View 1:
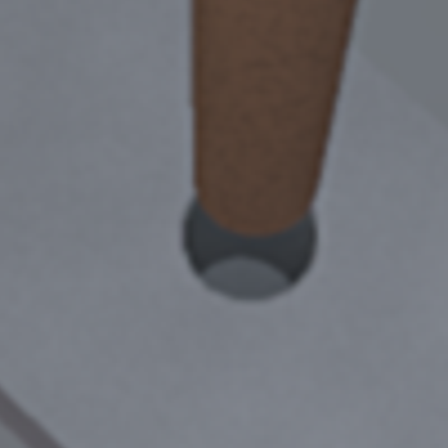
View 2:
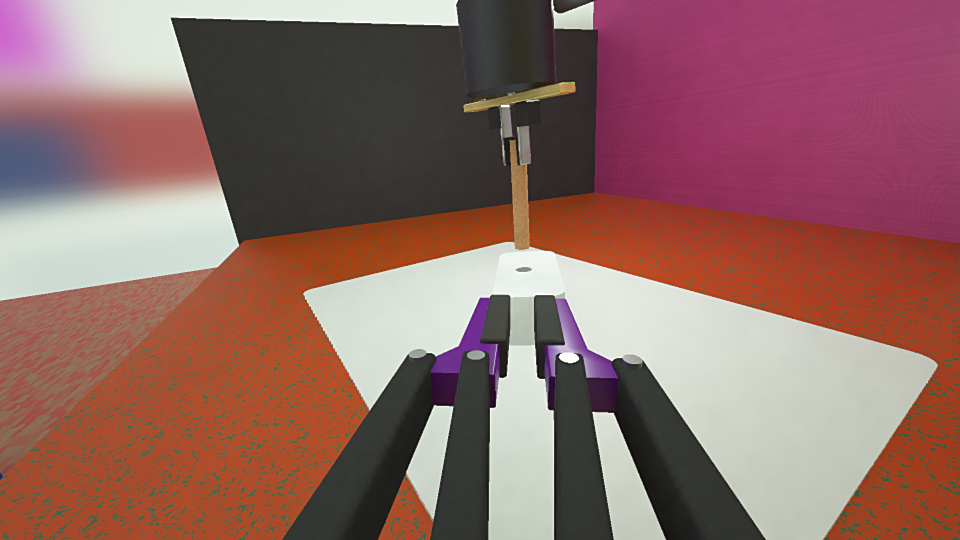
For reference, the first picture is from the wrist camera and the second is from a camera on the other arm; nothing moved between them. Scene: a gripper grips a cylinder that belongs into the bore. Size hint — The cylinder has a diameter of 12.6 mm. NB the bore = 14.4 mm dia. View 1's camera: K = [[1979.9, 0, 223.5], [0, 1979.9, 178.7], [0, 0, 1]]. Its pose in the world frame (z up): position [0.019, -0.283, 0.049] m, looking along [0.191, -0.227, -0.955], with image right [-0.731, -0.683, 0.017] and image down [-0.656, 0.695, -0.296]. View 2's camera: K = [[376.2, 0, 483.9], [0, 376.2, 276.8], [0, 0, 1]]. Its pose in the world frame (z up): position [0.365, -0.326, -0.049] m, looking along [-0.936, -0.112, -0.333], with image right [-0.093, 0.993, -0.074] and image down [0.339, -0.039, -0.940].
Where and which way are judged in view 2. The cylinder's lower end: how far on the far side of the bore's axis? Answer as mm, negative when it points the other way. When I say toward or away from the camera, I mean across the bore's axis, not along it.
-0.5
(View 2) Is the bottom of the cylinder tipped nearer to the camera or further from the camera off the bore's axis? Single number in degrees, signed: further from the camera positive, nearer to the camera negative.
0
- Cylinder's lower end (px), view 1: (256, 173)
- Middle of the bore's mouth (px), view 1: (250, 234)
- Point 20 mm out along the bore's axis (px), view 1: (256, 178)
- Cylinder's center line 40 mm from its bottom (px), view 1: (272, 20)
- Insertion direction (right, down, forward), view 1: [-0.02, 0.30, 0.96]
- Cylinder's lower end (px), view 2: (522, 247)
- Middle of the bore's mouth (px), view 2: (523, 269)
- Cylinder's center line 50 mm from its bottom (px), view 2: (519, 188)
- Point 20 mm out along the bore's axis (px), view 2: (522, 247)
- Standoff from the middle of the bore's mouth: 19.4 mm
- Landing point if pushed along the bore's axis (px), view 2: (523, 269)
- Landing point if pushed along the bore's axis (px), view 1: (250, 227)
